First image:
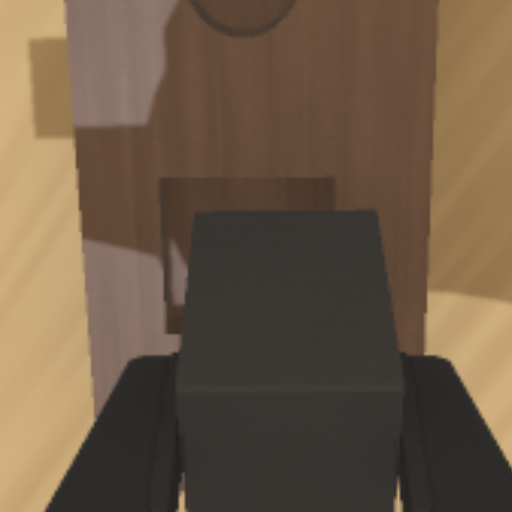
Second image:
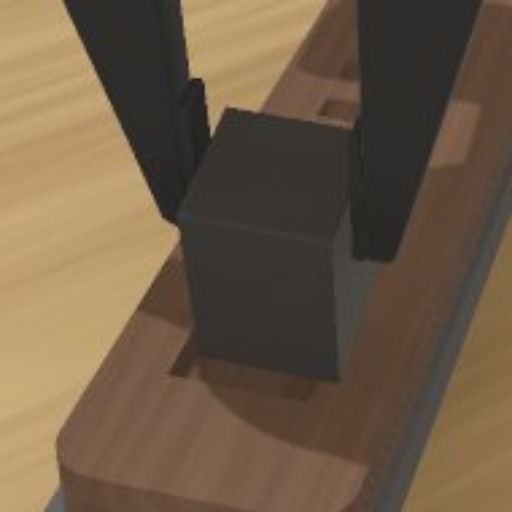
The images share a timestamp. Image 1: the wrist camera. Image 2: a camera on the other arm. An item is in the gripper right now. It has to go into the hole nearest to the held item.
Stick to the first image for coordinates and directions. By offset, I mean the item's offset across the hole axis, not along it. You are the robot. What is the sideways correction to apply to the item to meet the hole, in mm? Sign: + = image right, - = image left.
-4.8 mm
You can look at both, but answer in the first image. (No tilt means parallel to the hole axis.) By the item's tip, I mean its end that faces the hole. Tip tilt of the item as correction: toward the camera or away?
As correction, the tip should be tilted 13° away from the camera.
